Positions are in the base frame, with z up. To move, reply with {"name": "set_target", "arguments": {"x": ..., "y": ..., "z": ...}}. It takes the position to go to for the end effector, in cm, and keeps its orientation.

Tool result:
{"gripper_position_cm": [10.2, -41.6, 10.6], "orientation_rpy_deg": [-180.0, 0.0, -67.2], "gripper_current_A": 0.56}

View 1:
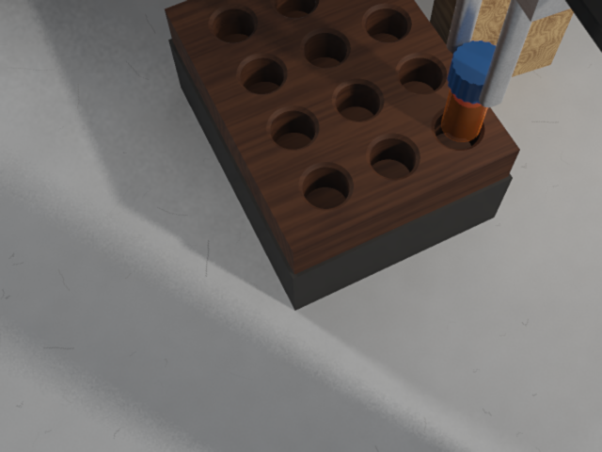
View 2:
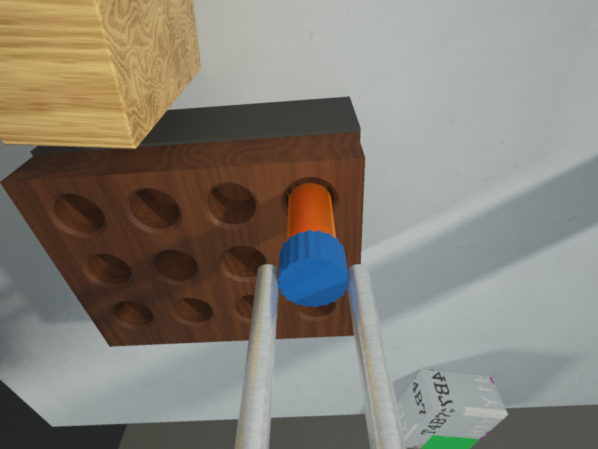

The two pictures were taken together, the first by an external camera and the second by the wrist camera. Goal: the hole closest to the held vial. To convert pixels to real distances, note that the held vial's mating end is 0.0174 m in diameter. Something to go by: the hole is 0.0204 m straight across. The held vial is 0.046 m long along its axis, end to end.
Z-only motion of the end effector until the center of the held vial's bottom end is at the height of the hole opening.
{"name": "set_target", "arguments": {"x": 10.2, "y": -41.6, "z": 10.6}}
